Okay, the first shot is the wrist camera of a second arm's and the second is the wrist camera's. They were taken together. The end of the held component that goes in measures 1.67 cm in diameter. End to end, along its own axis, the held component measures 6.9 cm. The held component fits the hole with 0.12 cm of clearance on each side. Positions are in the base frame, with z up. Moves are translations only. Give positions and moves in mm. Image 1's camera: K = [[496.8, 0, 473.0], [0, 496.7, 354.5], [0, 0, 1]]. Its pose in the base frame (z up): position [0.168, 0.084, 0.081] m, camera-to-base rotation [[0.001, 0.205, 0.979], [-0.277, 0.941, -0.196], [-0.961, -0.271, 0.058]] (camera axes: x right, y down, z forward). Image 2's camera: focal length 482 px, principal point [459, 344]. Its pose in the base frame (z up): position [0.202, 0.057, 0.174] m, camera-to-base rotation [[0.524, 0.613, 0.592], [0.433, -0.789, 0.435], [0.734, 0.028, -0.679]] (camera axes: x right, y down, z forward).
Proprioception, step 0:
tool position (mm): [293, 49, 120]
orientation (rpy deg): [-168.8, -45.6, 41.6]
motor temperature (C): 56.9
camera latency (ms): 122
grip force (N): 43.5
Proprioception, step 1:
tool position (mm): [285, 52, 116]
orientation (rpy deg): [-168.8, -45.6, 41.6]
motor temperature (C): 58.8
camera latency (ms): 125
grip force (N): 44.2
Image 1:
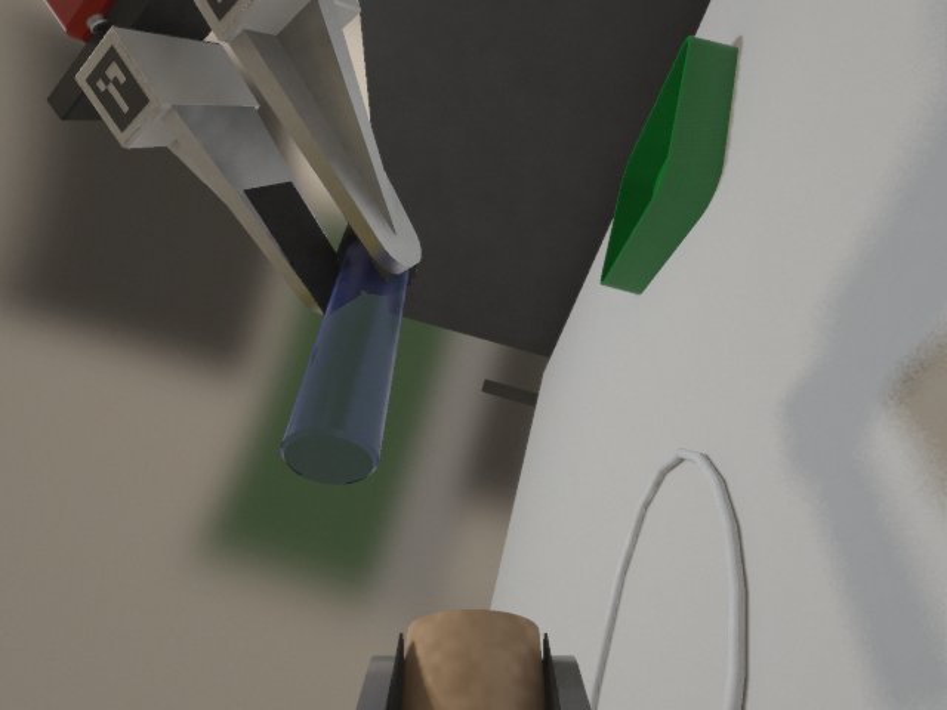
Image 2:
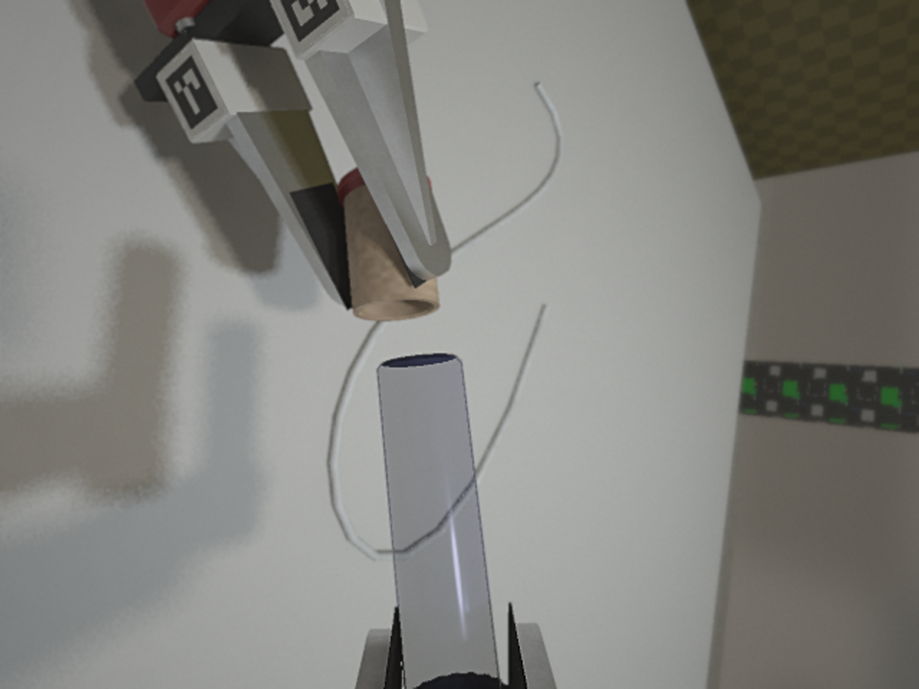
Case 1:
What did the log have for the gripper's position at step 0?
[293, 49, 120]
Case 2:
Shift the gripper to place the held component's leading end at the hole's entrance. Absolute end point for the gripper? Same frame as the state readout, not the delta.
[295, 74, 84]
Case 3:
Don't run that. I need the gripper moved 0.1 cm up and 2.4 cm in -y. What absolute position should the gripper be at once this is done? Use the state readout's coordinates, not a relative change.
[285, 28, 117]
